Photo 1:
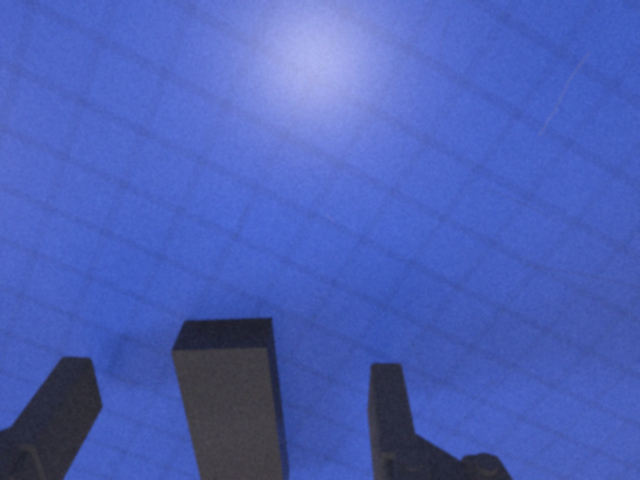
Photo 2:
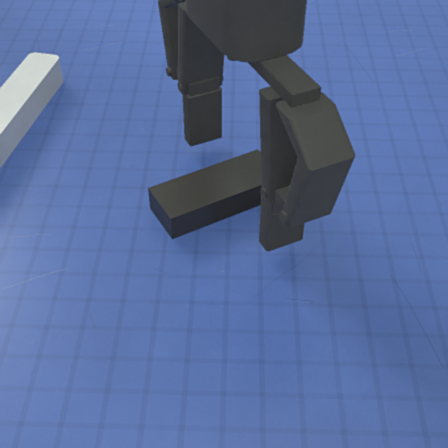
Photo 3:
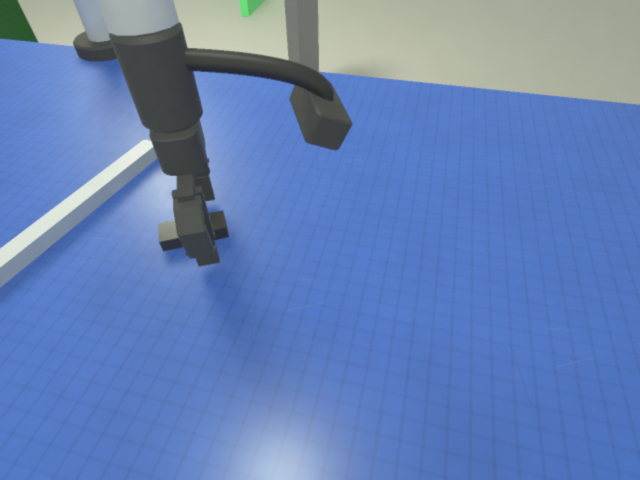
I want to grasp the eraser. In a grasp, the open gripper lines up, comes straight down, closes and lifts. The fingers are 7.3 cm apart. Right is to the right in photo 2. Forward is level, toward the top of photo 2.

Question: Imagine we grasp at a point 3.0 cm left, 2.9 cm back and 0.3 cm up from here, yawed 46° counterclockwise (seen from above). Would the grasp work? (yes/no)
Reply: no
